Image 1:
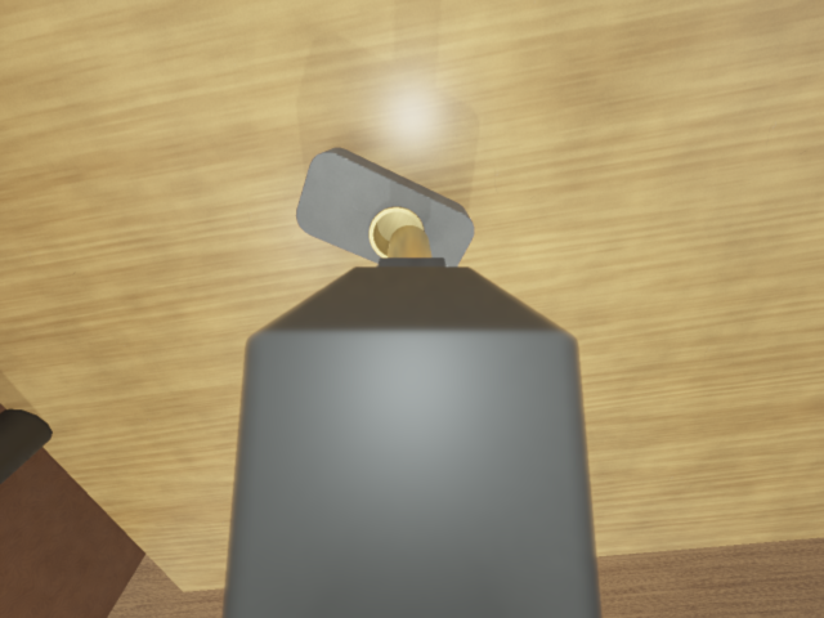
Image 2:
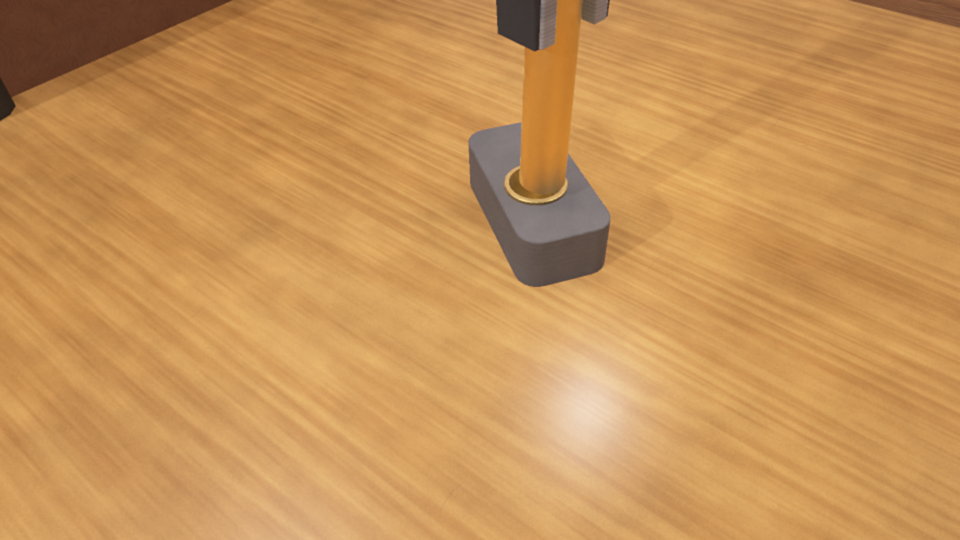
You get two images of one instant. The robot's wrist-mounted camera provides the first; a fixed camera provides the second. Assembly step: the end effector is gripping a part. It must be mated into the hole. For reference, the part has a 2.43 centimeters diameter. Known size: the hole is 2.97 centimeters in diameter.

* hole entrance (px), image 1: (396, 235)
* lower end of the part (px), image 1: (409, 245)
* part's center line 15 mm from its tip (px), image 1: (409, 253)
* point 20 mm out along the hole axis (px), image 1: (395, 246)
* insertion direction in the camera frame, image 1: [0.00, -0.48, 0.88]
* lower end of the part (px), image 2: (542, 179)
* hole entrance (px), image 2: (535, 181)
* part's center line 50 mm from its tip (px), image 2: (548, 96)
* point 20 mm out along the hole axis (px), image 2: (537, 151)
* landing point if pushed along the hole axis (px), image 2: (541, 190)
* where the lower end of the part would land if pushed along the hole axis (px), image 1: (409, 241)
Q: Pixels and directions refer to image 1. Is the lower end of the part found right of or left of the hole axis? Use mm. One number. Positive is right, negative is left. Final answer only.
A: 8.0
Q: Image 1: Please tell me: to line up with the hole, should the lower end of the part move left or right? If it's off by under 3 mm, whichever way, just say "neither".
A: left
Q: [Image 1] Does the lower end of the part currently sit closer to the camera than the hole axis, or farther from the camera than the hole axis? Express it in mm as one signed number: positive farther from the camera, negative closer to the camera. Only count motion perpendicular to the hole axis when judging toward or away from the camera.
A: 2.7
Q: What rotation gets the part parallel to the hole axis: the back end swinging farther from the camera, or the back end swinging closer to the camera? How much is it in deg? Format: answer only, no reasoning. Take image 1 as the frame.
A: farther, 0.5 degrees
